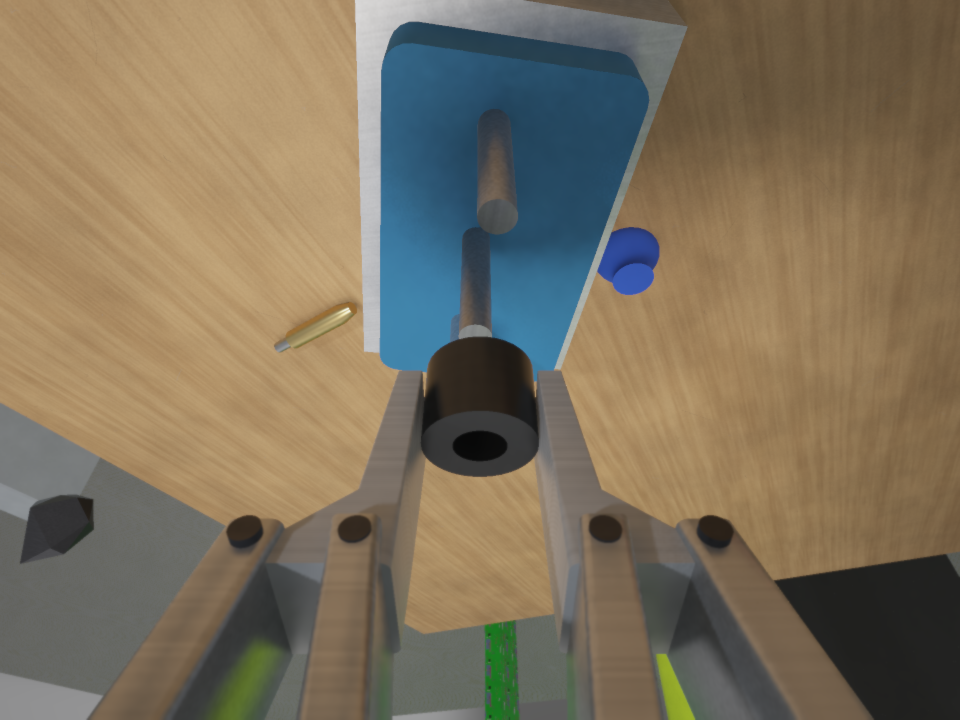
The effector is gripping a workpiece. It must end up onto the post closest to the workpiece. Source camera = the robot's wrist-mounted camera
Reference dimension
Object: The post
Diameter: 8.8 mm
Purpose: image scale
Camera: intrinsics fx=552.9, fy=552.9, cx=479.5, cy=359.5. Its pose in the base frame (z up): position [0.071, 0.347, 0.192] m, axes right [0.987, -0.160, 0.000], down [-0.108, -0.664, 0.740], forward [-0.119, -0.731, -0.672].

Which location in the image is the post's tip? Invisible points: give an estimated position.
[475, 336]

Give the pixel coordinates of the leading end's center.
[479, 372]

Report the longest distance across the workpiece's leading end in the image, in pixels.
105

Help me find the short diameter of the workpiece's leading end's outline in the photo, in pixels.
69

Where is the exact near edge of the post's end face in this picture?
[475, 324]

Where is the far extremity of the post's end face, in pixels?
[475, 348]

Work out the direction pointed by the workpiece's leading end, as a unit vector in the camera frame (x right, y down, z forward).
[0.00, -0.74, 0.67]

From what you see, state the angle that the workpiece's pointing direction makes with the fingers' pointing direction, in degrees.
17

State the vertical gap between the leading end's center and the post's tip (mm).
20

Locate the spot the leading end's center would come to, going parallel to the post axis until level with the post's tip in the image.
[479, 312]

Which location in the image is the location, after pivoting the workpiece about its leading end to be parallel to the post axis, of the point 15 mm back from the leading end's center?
[480, 426]

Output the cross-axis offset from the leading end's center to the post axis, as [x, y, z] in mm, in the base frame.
[-2.6, -8.3, 0.0]

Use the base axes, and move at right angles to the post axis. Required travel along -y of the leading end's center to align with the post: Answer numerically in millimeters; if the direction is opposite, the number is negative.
+8

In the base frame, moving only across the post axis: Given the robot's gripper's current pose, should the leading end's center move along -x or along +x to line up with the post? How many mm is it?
3 mm -x

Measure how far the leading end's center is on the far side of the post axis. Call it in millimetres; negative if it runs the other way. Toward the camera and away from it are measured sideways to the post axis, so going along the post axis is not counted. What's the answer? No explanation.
-9

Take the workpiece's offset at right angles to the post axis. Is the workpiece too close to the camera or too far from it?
Too close

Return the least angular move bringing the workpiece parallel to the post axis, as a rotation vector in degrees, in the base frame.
[0, 0, 0]
